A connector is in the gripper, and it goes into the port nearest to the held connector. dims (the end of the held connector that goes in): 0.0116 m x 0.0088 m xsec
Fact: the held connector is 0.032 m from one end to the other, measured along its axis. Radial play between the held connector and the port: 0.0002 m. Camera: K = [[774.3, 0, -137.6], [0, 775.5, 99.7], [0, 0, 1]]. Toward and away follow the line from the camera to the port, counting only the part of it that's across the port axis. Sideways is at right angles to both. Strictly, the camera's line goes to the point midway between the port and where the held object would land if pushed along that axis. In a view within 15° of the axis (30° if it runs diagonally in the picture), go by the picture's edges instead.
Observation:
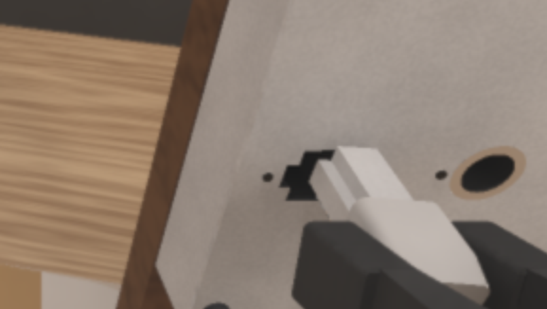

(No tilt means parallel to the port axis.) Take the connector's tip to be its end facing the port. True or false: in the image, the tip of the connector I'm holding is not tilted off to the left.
True
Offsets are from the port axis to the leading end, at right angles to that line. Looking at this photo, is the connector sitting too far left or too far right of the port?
It's sitting too far right.
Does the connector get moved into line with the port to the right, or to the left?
left
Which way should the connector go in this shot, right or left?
It should go left.
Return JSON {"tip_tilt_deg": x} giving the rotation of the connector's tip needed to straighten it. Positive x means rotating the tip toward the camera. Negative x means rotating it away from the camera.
{"tip_tilt_deg": 5}
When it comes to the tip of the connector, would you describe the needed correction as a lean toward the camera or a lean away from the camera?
Toward
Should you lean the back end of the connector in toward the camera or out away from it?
away
